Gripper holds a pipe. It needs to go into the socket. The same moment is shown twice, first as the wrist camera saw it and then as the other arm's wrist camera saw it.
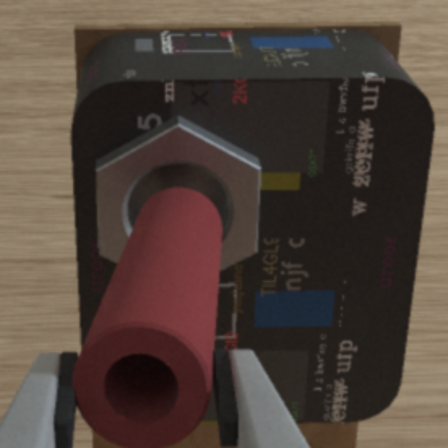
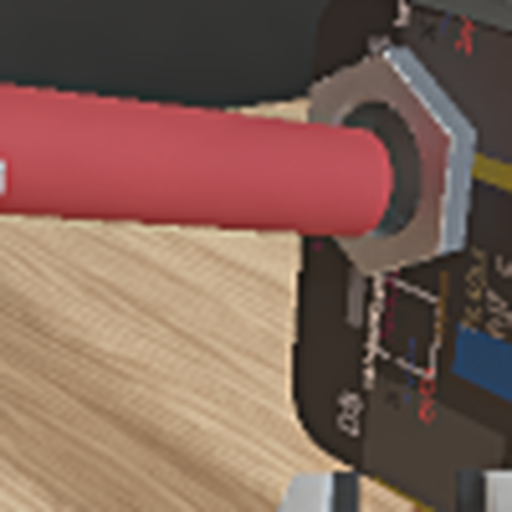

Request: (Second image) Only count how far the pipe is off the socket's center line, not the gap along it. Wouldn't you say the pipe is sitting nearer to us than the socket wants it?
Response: No
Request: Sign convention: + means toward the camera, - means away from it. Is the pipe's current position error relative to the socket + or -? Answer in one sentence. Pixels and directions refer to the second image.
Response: The error is -.
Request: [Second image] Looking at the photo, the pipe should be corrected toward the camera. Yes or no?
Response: Yes
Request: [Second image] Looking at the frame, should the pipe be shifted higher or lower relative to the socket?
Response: Higher
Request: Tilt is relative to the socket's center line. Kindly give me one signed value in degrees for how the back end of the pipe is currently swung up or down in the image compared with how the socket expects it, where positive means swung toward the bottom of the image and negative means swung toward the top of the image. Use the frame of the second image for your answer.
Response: -12.8°
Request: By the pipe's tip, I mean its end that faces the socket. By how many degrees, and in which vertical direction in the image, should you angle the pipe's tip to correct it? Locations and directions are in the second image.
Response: 12.8° up
